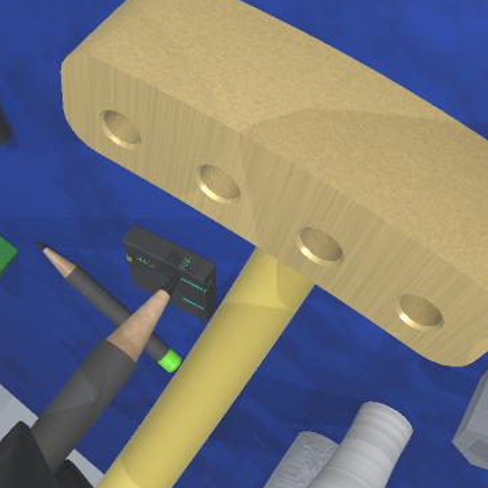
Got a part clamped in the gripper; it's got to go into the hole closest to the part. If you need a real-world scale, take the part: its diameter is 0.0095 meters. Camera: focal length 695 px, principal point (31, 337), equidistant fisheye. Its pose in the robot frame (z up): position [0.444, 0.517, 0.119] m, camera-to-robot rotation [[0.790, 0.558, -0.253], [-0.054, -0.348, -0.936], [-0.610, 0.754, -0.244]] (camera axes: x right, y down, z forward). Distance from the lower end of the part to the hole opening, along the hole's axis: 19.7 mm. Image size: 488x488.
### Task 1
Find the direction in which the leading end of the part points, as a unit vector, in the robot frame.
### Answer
[0.03, 0.09, -1.00]
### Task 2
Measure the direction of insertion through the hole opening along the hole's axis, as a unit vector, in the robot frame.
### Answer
[0.00, 0.00, -1.00]
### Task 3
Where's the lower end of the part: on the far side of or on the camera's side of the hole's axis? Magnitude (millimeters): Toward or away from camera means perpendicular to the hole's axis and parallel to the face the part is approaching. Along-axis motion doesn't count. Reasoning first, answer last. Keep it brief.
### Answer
Leading end at (179, 274), hole at (217, 185)
Gap along the axis ≈ 19.7 mm
Pushed straight in, it lands at (225, 211)
Its miss has a component of 16.9 px away from the camera
Scale that way ≈ 2.41 px/mm
Offset = 16.9 / 2.41 = 7.0 mm
=> 7.0 mm to the far side
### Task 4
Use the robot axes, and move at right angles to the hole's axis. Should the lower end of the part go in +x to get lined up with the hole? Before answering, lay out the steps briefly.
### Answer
Move right ≈ -4.9 mm, along [0.99, -0.16, 0.00]
Move away from the camera ≈ -7.0 mm, along [-0.16, -0.99, 0.00]
x: -4.9 × 0.99 + -7.0 × -0.16 = -3.7 mm
=> No
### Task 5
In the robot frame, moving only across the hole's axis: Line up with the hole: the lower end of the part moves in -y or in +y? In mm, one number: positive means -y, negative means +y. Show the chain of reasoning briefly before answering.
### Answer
Move right ≈ -4.9 mm, along [0.99, -0.16, 0.00]
Move away from the camera ≈ -7.0 mm, along [-0.16, -0.99, 0.00]
y: -4.9 × -0.16 + -7.0 × -0.99 = 7.7 mm
=> -7.7
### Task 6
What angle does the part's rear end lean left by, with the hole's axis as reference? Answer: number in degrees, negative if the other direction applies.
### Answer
+1
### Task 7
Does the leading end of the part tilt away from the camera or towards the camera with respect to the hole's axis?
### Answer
Towards
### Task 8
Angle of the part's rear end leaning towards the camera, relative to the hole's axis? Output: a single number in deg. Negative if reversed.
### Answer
-5
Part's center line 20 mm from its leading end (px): (124, 346)
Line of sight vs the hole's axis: 56°
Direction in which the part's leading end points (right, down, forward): [0.62, -0.77, 0.15]
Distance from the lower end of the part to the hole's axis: 8.5 mm
